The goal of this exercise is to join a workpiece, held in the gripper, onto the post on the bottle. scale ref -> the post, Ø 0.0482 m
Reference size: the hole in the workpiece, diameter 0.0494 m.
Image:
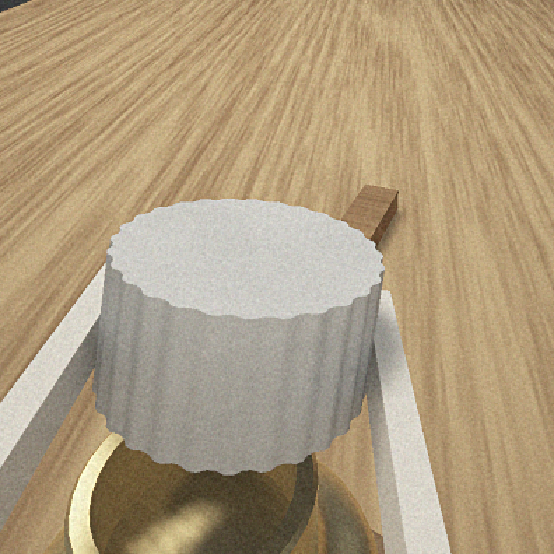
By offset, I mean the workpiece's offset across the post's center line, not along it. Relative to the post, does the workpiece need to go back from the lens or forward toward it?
Forward toward the lens, 7 mm.
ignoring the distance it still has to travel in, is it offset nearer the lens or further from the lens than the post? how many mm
further from the lens, 7 mm
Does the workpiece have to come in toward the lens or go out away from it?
in
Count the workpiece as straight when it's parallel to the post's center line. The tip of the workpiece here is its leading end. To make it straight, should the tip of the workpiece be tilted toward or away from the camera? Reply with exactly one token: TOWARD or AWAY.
AWAY
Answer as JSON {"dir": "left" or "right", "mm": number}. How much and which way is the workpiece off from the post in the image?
{"dir": "right", "mm": 9}
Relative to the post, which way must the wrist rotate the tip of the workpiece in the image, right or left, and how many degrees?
Right, 9 degrees
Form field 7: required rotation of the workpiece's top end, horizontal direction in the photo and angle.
Left, 9°
